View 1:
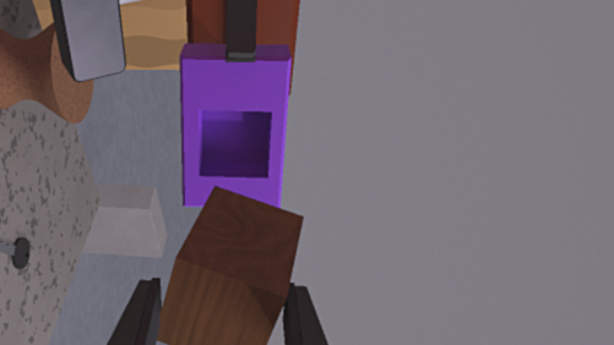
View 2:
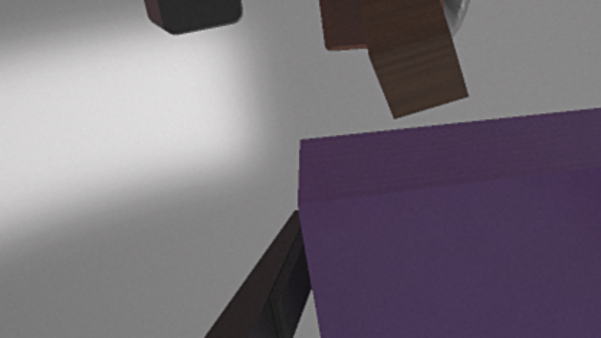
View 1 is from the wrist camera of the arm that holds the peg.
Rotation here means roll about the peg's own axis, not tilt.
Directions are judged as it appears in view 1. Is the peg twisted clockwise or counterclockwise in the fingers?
clockwise
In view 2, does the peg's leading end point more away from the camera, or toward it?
toward
